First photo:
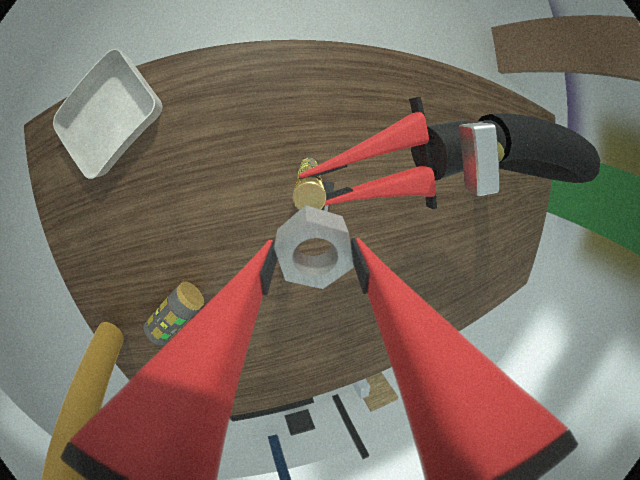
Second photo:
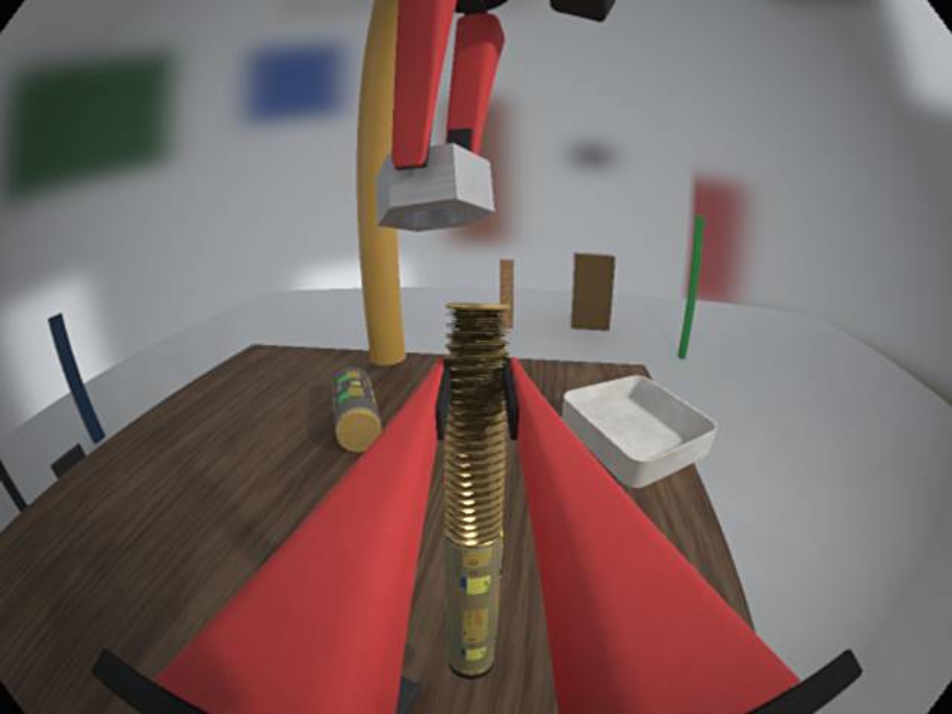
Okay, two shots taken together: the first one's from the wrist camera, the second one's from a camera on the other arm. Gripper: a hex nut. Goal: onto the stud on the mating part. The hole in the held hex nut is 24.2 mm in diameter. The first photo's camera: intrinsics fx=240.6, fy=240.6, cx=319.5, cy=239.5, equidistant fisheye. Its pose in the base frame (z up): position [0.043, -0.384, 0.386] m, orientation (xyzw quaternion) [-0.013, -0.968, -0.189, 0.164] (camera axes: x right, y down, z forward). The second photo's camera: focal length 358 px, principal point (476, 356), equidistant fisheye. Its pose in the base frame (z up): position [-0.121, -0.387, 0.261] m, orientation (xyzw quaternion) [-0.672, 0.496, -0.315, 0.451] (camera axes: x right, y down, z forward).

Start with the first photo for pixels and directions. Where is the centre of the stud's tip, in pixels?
(309, 198)

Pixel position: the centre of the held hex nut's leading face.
(313, 238)

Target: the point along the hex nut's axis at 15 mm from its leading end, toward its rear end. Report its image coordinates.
(314, 252)

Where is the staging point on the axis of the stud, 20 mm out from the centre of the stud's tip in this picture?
(309, 206)

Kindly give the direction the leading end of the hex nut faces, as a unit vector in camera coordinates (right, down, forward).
[-0.08, -0.50, 0.86]

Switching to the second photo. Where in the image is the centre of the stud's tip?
(477, 303)

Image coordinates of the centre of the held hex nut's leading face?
(434, 218)

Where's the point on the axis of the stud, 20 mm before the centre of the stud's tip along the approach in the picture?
(478, 248)

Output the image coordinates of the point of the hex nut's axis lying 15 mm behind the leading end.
(431, 181)

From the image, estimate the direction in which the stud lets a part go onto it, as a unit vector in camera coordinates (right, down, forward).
[-0.02, 0.99, 0.13]

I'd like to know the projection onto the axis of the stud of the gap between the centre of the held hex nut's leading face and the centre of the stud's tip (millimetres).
32.0

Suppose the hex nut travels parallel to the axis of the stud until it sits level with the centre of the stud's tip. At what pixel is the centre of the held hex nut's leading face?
(432, 303)

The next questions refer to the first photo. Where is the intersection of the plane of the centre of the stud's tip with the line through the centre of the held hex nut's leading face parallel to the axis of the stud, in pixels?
(312, 220)

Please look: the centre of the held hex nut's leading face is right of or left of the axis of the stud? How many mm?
1.5 mm right

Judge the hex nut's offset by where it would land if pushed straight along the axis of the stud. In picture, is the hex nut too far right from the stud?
Yes

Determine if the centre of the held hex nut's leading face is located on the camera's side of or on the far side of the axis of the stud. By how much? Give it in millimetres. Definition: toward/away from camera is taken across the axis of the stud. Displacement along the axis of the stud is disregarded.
16.7 mm to the far side

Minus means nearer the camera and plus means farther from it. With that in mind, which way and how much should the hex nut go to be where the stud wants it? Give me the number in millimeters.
-16.7 mm

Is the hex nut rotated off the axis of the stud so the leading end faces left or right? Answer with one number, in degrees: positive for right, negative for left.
-2

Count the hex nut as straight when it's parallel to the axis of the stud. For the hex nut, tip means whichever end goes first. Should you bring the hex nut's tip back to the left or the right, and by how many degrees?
The right, 2°

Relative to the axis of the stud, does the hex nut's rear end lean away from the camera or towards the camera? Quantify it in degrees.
5 degrees away

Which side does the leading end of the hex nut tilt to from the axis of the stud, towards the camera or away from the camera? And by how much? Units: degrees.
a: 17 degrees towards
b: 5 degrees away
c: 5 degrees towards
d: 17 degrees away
c

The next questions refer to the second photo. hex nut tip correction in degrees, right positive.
-6

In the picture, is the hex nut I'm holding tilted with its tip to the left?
No
